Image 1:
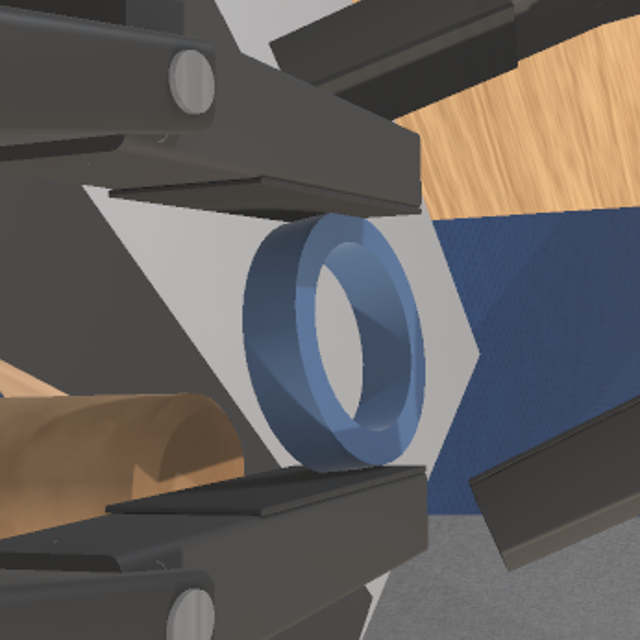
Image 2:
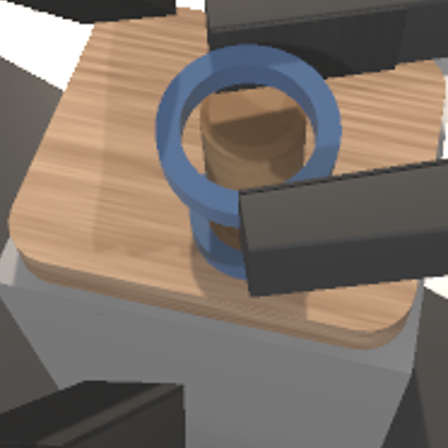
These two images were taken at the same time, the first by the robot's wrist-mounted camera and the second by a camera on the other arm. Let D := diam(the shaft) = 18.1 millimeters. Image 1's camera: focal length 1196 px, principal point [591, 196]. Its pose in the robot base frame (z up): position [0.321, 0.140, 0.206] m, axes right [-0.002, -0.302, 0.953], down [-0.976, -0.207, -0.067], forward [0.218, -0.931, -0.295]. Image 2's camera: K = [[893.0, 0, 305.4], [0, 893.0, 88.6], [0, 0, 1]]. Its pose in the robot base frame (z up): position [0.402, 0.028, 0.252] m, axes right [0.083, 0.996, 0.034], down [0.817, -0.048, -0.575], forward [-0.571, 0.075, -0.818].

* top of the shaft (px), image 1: [203, 481]
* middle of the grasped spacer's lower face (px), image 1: [315, 345]
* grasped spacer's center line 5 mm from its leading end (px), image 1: [357, 337]
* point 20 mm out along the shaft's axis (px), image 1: [377, 481]
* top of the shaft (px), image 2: [253, 108]
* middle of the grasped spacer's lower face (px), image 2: [248, 142]
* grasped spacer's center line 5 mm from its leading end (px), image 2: [248, 128]
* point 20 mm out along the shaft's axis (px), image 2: [251, 33]
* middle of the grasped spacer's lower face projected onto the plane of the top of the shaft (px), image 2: [250, 181]
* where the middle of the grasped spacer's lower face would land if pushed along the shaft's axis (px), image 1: [219, 349]

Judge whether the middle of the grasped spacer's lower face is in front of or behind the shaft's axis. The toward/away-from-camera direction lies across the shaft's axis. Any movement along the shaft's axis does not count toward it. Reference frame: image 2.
in front

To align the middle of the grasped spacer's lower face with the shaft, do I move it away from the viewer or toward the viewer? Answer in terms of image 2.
away

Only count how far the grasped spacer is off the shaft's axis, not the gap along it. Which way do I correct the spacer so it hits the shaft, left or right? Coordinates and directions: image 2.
right

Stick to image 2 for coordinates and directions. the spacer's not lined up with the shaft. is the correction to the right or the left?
to the right

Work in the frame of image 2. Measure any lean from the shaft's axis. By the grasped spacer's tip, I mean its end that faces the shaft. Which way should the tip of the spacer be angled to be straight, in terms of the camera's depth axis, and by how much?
Toward the camera, 9°

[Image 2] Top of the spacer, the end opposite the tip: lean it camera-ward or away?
Away

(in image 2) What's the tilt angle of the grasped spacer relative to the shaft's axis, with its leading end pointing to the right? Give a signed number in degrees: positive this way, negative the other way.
-1
